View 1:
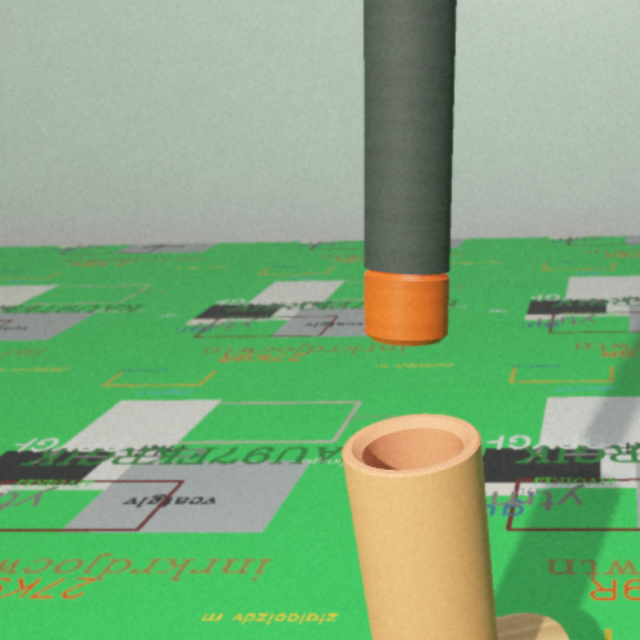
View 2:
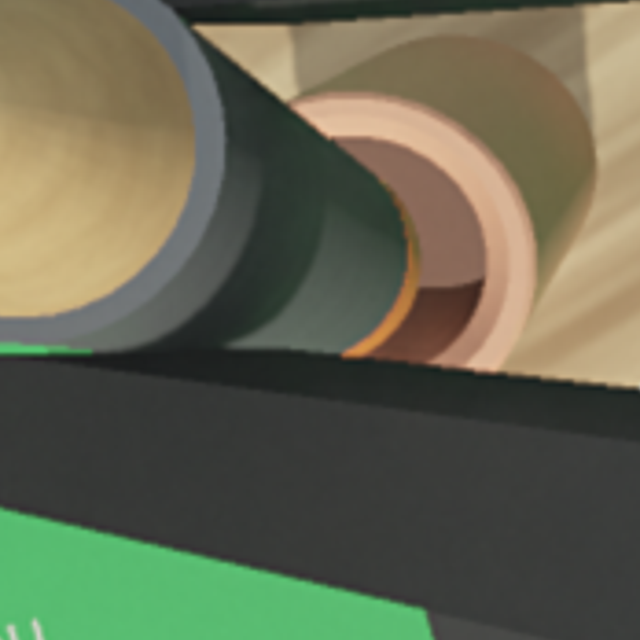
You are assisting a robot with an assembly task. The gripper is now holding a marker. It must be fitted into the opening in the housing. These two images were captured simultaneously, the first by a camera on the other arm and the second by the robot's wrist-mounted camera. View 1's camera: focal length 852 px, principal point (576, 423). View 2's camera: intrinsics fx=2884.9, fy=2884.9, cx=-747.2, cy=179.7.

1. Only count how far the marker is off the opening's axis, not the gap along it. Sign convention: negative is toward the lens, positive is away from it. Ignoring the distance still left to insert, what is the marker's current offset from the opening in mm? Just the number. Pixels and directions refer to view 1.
2
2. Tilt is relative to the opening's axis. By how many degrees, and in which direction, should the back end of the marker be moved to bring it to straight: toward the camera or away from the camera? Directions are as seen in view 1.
7°, toward the camera
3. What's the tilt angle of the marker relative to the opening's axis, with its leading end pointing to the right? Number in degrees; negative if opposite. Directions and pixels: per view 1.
-7
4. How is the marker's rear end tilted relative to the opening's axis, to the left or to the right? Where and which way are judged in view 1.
Right
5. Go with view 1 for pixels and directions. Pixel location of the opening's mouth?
(412, 441)
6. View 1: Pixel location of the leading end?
(406, 338)
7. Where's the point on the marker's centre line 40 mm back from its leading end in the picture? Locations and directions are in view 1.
(410, 50)
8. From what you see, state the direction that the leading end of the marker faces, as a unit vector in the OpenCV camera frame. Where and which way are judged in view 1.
[-0.07, 0.96, 0.29]
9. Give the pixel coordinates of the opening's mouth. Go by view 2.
(349, 261)
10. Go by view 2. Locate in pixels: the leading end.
(308, 260)
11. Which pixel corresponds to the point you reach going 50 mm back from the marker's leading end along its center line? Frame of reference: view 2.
(182, 211)
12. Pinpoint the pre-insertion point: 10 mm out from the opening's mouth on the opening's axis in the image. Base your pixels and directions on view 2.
(325, 283)
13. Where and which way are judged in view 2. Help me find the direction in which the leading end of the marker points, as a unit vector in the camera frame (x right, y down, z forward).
[0.43, 0.07, 0.90]
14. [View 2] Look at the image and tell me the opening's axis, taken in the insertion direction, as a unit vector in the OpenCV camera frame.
[0.47, -0.11, 0.87]
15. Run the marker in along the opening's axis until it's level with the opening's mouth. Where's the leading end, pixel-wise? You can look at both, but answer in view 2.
(347, 226)
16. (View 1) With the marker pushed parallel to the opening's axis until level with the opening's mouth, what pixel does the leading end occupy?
(418, 435)
